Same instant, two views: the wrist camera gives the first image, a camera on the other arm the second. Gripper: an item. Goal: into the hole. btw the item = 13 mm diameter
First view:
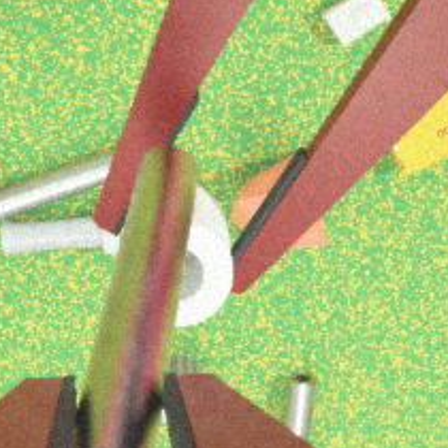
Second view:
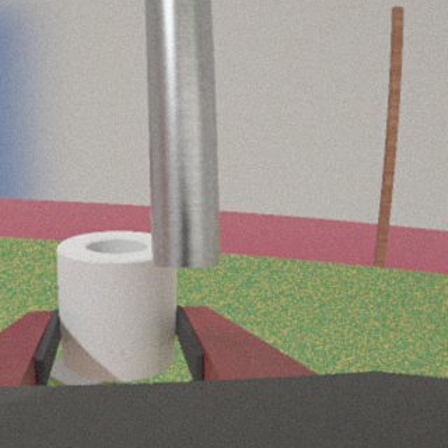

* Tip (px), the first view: (169, 171)
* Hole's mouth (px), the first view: (173, 275)
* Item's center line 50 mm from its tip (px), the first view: (140, 312)
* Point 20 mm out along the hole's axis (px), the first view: (173, 314)
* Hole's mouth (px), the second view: (116, 245)
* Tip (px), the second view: (185, 264)
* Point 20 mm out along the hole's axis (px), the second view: (115, 155)
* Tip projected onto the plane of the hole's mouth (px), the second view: (185, 272)
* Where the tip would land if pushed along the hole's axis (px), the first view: (169, 169)
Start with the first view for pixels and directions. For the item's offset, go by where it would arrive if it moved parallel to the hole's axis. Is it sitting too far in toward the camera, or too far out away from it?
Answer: Too far in toward the camera
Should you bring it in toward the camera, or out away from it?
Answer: Out away from it
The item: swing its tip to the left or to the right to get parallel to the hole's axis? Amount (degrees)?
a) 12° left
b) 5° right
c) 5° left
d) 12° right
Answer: c
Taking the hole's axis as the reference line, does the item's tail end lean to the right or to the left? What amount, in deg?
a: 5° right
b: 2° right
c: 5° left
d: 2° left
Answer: c
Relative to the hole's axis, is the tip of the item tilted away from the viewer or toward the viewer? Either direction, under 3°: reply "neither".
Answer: Toward
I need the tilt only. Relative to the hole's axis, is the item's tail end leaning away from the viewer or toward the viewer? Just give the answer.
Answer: Away
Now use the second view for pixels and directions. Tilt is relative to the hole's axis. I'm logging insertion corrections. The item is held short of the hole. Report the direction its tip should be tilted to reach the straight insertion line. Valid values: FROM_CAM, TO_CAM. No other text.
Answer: FROM_CAM
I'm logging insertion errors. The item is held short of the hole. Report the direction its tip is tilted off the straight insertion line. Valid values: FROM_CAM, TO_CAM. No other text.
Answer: TO_CAM
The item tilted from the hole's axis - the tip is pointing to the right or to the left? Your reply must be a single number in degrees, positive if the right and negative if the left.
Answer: 1
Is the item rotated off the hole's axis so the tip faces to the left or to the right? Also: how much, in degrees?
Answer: Right, 1°
